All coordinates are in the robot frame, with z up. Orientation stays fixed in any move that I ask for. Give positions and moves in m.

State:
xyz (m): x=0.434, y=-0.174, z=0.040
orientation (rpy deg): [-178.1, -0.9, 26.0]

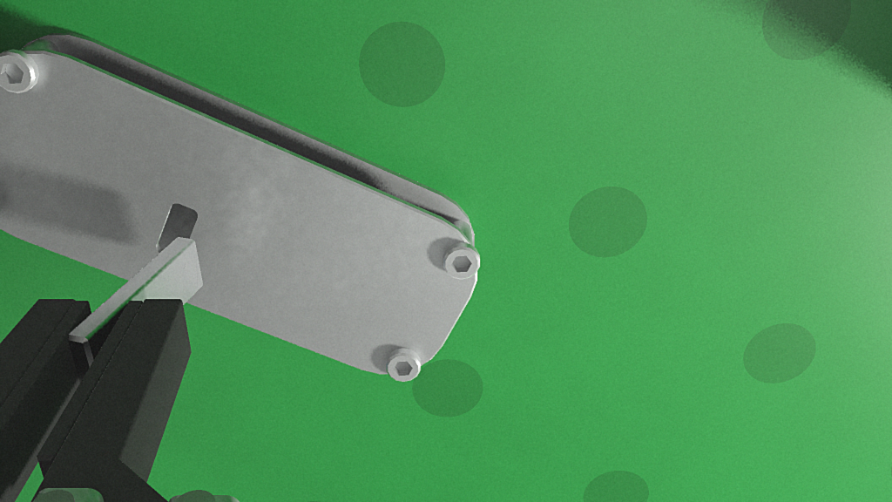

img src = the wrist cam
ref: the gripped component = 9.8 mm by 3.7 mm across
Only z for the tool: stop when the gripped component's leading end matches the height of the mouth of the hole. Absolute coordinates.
x=0.434, y=-0.174, z=0.033
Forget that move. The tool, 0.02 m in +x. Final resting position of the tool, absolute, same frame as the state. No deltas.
x=0.454, y=-0.174, z=0.040
